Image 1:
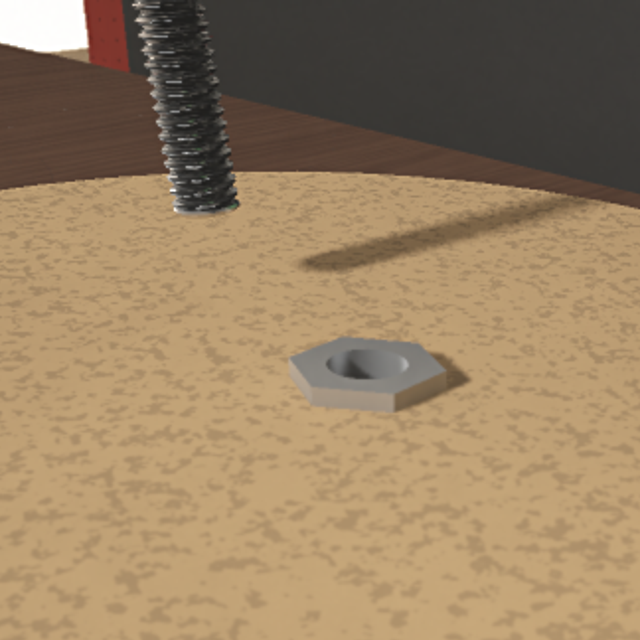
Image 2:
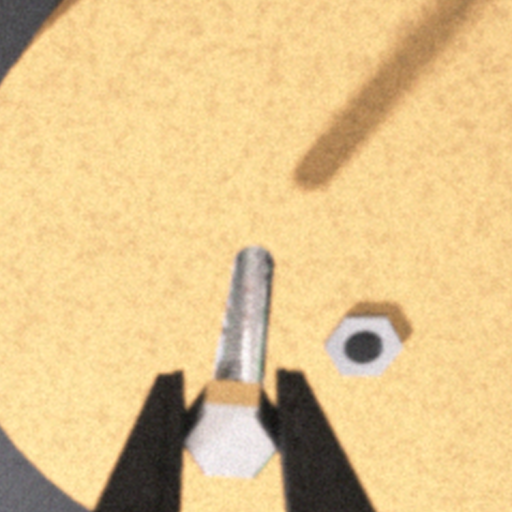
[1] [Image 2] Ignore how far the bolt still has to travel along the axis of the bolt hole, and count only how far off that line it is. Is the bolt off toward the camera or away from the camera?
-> toward the camera
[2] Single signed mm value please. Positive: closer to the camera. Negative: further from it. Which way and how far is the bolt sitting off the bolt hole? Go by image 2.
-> 28.9
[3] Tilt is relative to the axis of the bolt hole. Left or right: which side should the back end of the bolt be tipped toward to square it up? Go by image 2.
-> Right
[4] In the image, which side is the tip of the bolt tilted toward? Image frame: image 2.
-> Right
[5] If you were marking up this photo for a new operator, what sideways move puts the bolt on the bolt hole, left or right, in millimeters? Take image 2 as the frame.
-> Right, 18.3 mm
